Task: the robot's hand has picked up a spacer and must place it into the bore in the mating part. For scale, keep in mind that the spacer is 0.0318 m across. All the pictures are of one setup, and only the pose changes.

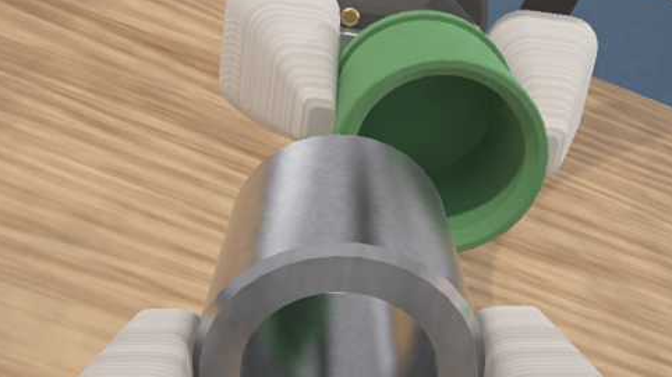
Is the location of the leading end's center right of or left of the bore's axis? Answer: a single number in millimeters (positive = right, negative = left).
-18.6
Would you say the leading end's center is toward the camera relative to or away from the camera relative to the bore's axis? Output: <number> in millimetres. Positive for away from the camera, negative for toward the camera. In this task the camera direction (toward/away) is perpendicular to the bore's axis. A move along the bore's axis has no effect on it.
-3.5
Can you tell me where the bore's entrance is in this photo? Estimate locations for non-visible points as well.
[441, 161]
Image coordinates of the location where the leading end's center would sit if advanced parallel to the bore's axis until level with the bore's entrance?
[337, 161]
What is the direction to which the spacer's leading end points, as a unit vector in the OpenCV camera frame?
[-0.01, -0.28, 0.96]
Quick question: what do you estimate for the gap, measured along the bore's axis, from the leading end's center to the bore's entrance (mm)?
23.4

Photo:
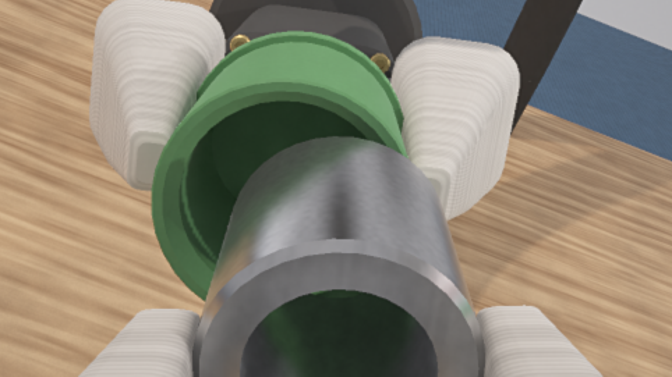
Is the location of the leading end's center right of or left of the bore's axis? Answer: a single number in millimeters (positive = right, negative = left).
+8.3
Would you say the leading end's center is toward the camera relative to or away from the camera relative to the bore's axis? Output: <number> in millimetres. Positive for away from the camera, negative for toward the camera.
+2.9
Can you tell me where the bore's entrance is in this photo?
[284, 208]
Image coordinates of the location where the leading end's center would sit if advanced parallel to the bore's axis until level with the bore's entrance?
[338, 231]
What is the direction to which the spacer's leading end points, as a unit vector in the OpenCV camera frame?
[-0.01, -0.26, 0.97]
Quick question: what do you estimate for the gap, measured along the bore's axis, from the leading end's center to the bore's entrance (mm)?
1.5

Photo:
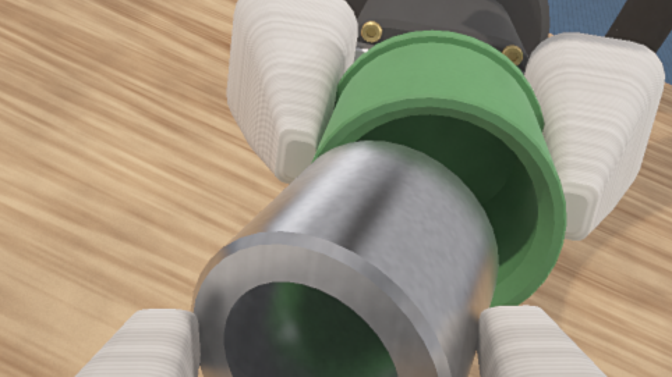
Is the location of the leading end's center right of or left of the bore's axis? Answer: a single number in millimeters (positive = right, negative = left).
-6.0
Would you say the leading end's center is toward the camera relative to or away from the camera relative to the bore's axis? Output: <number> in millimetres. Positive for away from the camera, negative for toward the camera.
+1.7
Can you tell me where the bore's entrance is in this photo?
[430, 218]
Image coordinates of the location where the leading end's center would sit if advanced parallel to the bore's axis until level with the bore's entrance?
[389, 224]
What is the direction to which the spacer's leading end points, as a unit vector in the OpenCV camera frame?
[0.39, -0.23, 0.89]
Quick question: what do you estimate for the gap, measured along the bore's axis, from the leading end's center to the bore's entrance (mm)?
5.2

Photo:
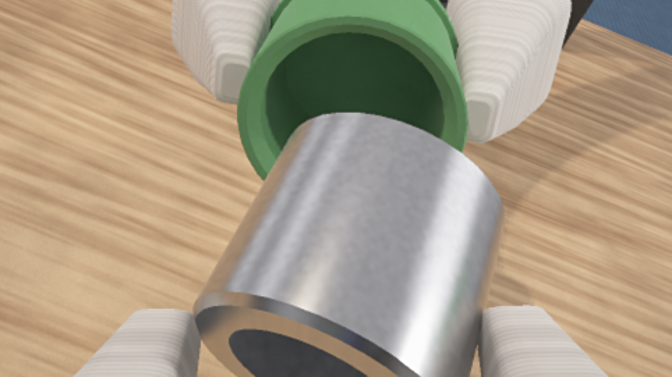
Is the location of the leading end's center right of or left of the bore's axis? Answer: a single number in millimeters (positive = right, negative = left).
+6.6
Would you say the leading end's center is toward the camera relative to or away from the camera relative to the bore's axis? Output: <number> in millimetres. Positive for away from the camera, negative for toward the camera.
-0.4
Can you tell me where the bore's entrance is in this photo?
[350, 124]
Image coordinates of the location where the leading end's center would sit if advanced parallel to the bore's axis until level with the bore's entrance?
[390, 125]
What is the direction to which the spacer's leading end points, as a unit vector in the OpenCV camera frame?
[0.37, -0.63, 0.68]
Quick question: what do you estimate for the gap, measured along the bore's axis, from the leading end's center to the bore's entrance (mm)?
20.7

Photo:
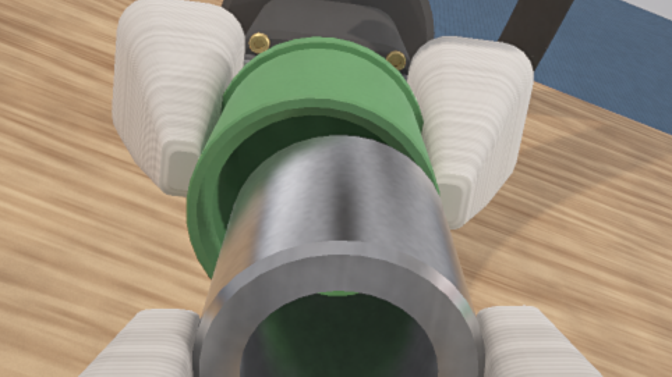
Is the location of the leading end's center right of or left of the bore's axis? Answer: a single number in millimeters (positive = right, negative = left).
+3.8
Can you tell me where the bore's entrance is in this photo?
[313, 217]
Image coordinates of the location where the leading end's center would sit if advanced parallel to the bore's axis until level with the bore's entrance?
[338, 217]
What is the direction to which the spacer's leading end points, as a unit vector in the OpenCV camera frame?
[-0.01, -0.27, 0.96]
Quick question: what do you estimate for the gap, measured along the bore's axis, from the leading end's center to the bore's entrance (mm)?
4.8

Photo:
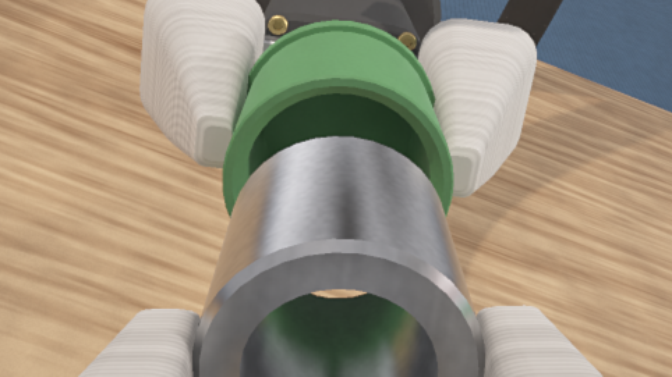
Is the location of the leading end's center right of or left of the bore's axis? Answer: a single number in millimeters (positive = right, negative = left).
0.0
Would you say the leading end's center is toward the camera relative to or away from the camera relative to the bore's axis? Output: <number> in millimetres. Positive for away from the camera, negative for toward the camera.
0.0
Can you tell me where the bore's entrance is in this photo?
[338, 185]
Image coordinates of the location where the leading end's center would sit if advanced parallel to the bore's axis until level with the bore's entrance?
[338, 185]
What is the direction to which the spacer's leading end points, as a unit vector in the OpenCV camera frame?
[-0.01, -0.26, 0.97]
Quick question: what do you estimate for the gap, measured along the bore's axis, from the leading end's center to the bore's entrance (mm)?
15.1

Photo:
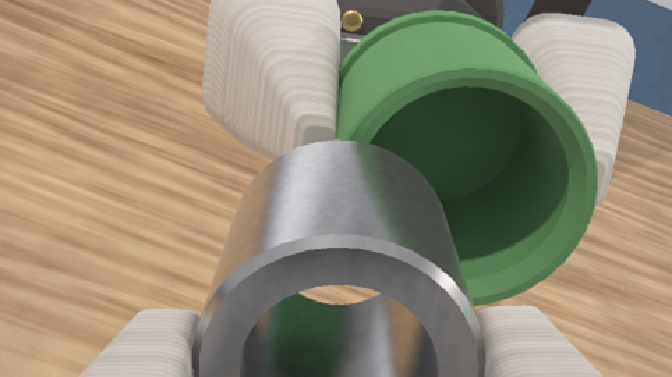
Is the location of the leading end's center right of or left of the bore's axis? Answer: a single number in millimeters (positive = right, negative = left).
-19.6
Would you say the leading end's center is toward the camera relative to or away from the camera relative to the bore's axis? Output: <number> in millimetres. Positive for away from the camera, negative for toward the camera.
+2.7
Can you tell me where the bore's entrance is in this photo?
[466, 193]
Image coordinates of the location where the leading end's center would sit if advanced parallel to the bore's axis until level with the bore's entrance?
[339, 233]
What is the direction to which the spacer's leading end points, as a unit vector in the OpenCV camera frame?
[0.00, -0.22, 0.98]
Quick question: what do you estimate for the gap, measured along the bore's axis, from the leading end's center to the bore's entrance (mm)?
2.2

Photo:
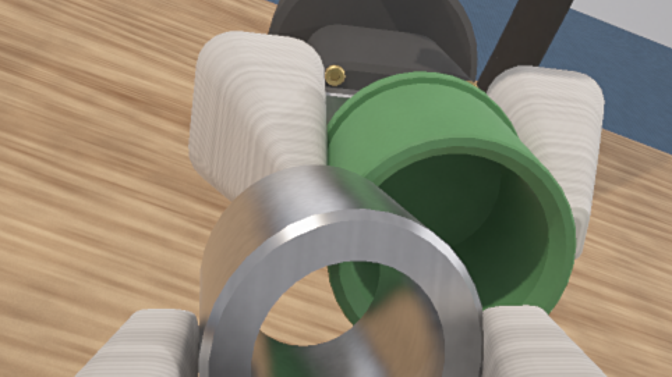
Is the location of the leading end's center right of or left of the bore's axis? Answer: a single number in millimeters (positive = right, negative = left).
-21.6
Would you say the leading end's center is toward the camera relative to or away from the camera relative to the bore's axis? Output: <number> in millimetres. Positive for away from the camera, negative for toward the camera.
-5.3
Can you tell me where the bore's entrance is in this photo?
[453, 255]
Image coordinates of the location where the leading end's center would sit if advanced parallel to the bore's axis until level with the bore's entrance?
[310, 256]
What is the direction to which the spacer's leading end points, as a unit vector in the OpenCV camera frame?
[-0.22, 0.01, 0.98]
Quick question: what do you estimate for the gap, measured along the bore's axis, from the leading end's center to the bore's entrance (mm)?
4.5
